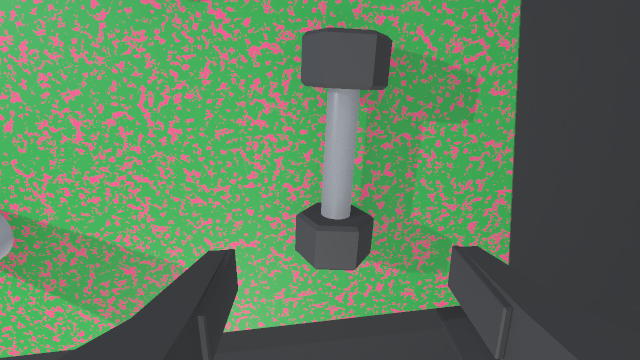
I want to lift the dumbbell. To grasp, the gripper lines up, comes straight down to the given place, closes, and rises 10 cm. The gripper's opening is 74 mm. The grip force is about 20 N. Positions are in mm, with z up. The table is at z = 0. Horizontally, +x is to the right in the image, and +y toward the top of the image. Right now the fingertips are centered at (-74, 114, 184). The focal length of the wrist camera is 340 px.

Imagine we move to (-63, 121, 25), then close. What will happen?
It's held firmly, and lifts cleanly.
